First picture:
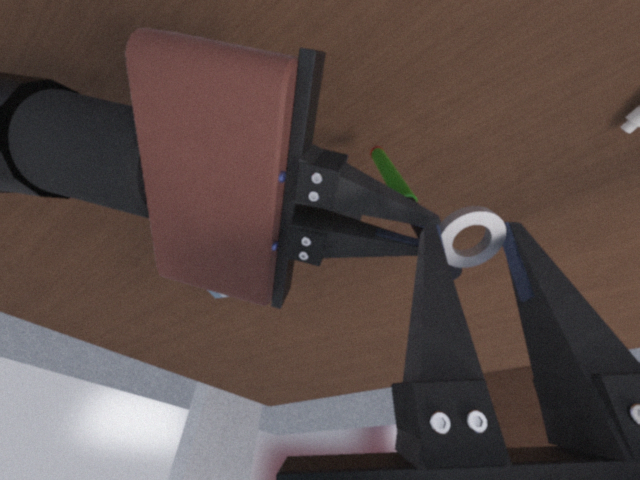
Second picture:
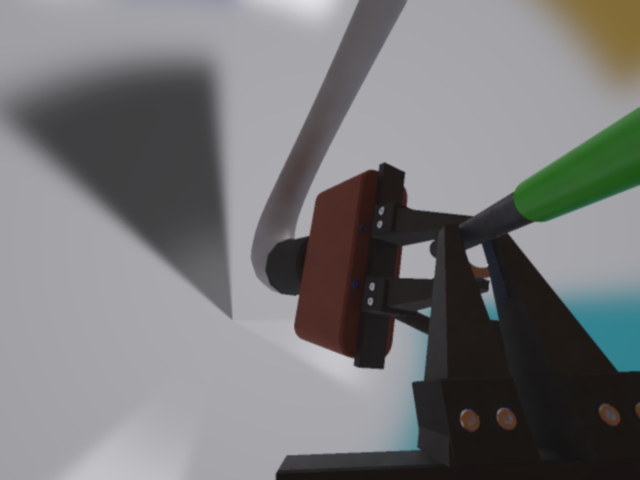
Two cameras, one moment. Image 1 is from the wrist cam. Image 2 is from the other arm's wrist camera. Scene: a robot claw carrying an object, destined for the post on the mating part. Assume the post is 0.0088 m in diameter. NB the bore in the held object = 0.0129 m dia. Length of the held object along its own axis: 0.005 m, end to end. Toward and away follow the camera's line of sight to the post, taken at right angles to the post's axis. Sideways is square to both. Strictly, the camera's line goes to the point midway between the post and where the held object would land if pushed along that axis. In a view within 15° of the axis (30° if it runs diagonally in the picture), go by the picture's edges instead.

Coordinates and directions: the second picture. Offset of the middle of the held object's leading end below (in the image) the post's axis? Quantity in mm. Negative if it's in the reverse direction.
7.7
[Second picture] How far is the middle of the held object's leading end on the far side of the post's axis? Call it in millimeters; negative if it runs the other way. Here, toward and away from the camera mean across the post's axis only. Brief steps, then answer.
The second picture: leading end at [480, 252], post at [439, 249]
The first picture: leading end at [466, 234], post at [450, 272]
Let g be the gap along the axis, d the offset away from the second picture's camera, and s the offset downward in the second picture
s ≈ 7.7 mm
In the second picture it looks -13.6 mm out along the axis: 0.39 g - 0.92 d + 0.07 s = -13.6
In the first picture it looks -9.0 mm out along the axis: 0.7 g - 0.3 d - 0.65 s = -9.0
Solving: g = 1.1 mm, d = 15.8 mm
Final answer: 15.8
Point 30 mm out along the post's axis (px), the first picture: [489, 335]
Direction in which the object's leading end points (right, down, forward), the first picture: [-0.02, -0.53, 0.85]
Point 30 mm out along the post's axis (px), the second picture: [418, 260]
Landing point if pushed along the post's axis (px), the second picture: [481, 252]
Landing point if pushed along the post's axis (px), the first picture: [464, 232]
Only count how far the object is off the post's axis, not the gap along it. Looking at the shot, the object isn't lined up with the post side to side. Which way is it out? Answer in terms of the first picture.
Right
